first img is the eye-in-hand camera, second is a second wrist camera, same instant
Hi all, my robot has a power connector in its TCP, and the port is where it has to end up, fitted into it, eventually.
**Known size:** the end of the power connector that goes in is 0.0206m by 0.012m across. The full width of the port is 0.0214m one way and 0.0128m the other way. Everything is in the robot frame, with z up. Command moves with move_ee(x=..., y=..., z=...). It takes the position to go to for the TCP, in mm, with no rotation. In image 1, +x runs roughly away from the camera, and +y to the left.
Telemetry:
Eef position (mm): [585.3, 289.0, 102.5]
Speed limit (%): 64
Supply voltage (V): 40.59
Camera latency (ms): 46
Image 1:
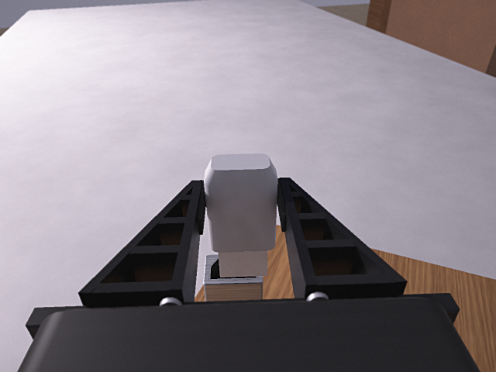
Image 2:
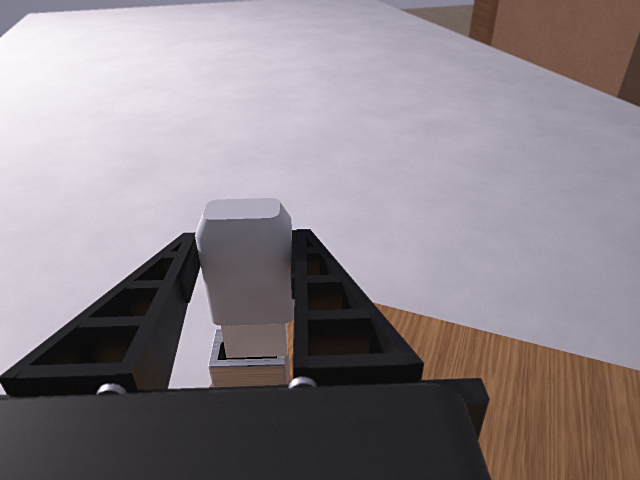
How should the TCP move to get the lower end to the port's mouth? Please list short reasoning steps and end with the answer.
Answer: Now at [585.3, 289.0, 102.5]
Move by [7.7, 4.9, -8.9]
x: 585.3 + 7.7 = 593.0
y: 289.0 + 4.9 = 293.9
z: 102.5 - 8.9 = 93.6
Answer: move_ee(x=593.0, y=293.9, z=93.6)
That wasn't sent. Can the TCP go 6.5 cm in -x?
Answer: move_ee(x=520.3, y=289.0, z=102.5)
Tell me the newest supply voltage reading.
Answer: 40.59 V
